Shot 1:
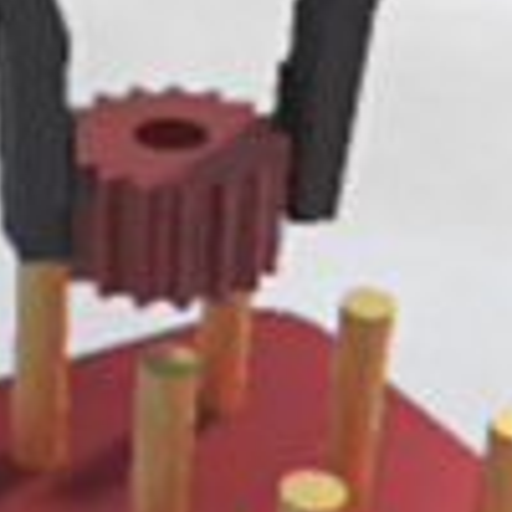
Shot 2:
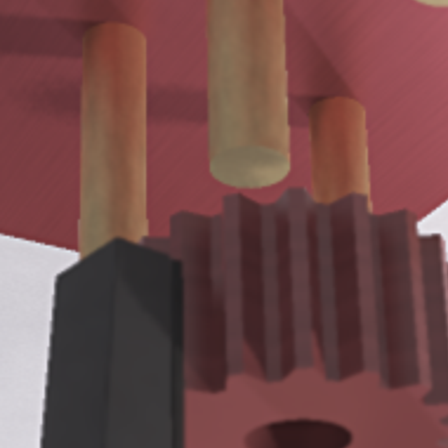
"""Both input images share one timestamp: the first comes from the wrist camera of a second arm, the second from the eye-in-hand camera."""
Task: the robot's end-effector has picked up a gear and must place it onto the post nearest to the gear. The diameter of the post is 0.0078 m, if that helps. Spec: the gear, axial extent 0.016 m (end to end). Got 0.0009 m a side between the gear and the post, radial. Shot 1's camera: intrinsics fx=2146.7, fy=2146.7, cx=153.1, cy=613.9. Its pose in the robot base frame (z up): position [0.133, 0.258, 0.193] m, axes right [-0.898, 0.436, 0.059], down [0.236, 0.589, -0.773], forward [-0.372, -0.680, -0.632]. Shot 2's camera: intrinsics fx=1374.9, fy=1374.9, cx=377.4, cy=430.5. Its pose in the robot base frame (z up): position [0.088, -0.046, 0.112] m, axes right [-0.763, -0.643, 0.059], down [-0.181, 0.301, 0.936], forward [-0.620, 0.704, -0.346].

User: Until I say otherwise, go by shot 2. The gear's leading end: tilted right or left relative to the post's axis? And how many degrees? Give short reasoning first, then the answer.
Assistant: Leading end at (290, 275)
10 mm back along its center line: (295, 373)
If it were straight, that would be at (294, 375)
The difference has a component of 0.1 px right
At about 11.18 px/mm, that's 0.1 / 11.18 = 0.0 mm
Its tail end leans asin(0.0 / 10) = 0° that way
Answer: 0°
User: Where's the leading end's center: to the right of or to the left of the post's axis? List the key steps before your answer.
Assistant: Leading end at (290, 275), post at (249, 167)
Gap along the axis ≈ 13.4 mm
Pushed straight on, it lands at (285, 150)
Its miss has a component of 36.2 px right
Scale that way ≈ 10.39 px/mm
Offset = 36.2 / 10.39 = 3.5 mm
Answer: Right
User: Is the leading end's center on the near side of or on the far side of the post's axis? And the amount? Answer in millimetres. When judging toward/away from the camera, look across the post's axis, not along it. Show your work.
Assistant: Shot 2: leading end at (290, 275), post at (249, 167)
Shot 1: leading end at (166, 252), post at (168, 360)
Let g be the gap along the axis, d the offset away from shot 2's camera, and s the offset to the right in shot 2
s ≈ 3.5 mm
In shot 2 it looks 9.8 mm out along the axis: 0.85 g + 0.52 d - 0.01 s = 9.8
In shot 1 it looks -1.3 mm across the axis (right is positive): 0.91 d + 0.42 s = -1.3
Solving: g = 13.4 mm, d = -3.0 mm
Answer: 3.0 mm to the near side
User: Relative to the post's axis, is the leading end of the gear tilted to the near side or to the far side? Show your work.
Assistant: Leading end at (290, 275)
10 mm back along its center line: (295, 373)
If it were straight, that would be at (294, 375)
The difference has a component of 1.6 px to the near side
At about 4.33 px/mm, that's 1.6 / 4.33 = 0.4 mm
Its tail end leans asin(0.4 / 10) = 2° that way, so its leading end points to the far side
Answer: Far side
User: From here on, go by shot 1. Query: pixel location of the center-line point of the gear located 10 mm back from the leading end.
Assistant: (168, 182)
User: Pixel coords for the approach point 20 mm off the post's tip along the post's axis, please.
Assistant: (178, 224)
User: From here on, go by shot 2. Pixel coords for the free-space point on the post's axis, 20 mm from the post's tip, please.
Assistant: (255, 355)
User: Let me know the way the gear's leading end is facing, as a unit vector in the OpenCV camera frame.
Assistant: [-0.06, -0.92, 0.38]
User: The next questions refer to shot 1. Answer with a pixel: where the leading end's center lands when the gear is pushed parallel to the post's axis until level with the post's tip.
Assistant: (160, 341)
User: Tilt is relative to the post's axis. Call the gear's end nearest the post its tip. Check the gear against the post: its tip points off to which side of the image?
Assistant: Right
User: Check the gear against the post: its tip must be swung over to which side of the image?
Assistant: Left
